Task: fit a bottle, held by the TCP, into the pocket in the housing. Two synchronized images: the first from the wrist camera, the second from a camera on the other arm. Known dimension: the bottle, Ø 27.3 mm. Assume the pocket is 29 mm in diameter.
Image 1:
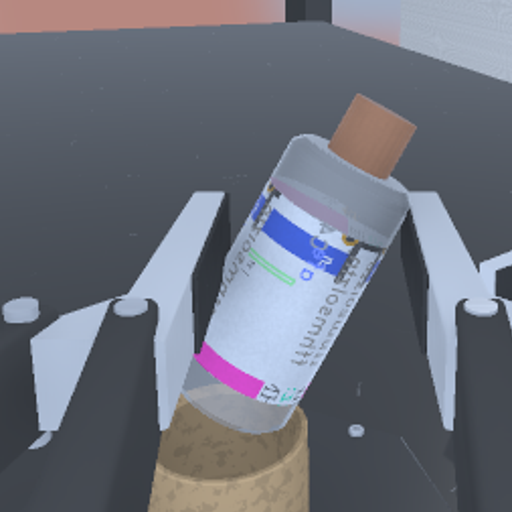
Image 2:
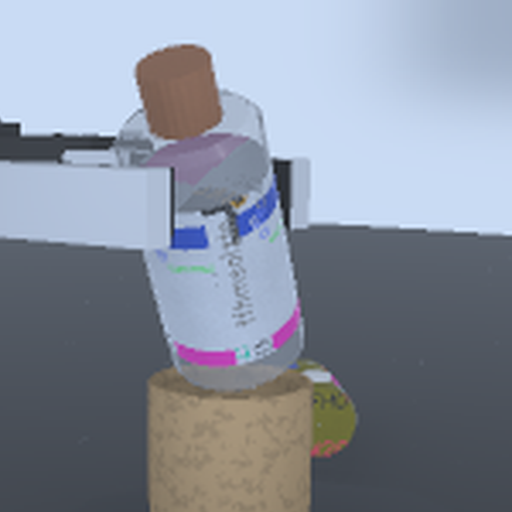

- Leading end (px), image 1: (225, 395)
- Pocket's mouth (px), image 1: (224, 427)
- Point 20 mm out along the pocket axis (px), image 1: (221, 339)
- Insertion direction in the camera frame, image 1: [0.00, 0.97, 0.25]
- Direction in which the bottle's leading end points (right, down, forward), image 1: [-0.49, 0.87, 0.10]
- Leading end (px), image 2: (240, 352)
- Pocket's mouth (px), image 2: (231, 379)
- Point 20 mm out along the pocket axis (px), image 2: (232, 284)
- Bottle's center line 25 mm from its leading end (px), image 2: (217, 255)
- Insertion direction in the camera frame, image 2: [-0.03, 0.96, 0.29]
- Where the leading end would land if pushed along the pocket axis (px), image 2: (239, 381)
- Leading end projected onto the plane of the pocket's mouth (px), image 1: (226, 420)
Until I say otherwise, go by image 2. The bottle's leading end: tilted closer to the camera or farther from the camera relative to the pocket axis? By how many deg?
28° farther
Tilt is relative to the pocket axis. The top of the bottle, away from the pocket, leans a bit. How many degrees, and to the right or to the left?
11° to the left
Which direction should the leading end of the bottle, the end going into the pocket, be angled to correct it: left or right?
left
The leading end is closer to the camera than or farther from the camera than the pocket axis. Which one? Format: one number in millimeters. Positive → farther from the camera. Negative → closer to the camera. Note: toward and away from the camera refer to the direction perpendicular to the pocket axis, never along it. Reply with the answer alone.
-1.4
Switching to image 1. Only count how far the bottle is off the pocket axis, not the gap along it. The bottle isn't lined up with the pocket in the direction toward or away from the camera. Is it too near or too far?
Too far
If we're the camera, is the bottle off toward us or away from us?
away from us
